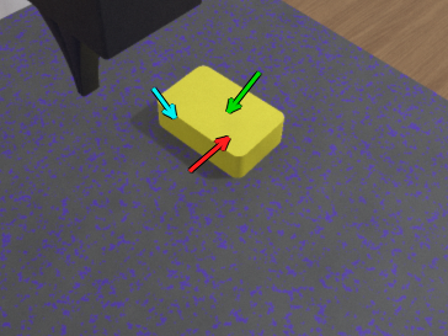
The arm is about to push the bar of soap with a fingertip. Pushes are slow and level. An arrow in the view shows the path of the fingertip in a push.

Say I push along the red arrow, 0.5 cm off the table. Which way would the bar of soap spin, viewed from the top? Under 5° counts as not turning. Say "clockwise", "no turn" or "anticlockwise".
anticlockwise
